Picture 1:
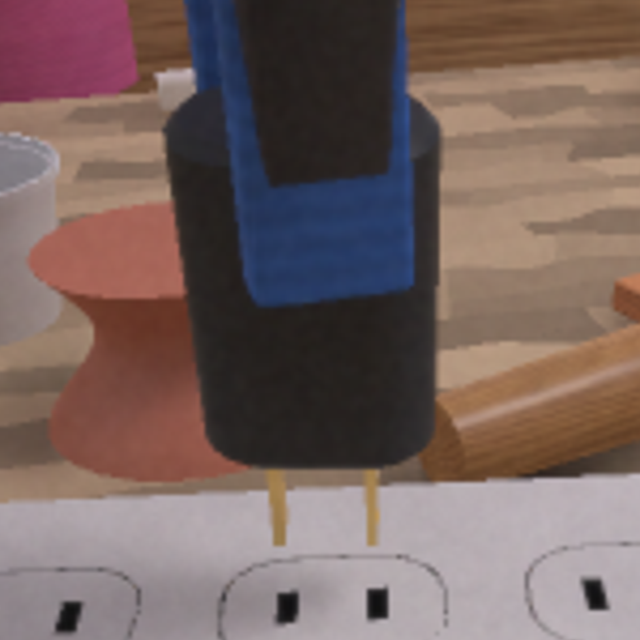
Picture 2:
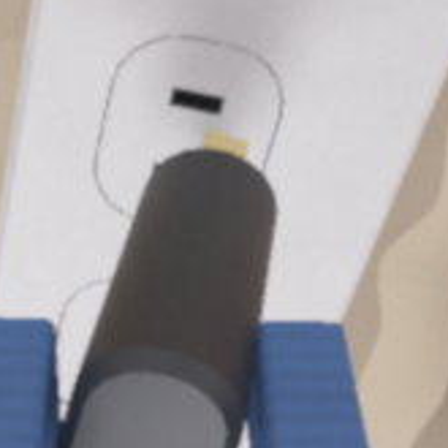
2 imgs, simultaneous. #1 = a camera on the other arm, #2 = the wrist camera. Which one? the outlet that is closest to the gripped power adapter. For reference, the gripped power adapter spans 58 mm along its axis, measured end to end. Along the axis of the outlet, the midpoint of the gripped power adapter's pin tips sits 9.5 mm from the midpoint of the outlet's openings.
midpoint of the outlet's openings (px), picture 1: x=332, y=605
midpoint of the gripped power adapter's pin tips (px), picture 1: x=327, y=533
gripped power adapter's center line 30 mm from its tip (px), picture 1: x=315, y=344
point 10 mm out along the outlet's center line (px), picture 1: x=327, y=545
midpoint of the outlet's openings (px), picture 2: x=186, y=139
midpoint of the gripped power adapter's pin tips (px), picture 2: x=213, y=176
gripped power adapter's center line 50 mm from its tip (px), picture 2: x=152, y=415
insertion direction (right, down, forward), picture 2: [0.00, -0.61, 0.79]
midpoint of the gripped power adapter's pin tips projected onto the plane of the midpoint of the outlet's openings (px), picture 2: x=211, y=143
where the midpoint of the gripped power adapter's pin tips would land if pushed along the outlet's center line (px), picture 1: x=332, y=590
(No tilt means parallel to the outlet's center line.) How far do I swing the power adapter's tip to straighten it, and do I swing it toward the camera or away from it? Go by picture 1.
9°, toward the camera
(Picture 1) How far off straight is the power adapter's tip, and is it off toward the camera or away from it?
9°, away from the camera
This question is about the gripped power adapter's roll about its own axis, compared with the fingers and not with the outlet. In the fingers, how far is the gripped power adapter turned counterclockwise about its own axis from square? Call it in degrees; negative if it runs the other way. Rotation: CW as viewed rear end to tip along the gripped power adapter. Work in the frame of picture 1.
-14
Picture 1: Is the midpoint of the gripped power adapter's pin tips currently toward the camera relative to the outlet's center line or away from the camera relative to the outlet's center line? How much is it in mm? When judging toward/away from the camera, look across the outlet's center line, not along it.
away, 3.8 mm
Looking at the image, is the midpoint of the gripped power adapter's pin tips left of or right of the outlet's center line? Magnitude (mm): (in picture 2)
right, 3.7 mm
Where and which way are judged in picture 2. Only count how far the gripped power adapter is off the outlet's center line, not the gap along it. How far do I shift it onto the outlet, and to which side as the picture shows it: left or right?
3.7 mm to the left
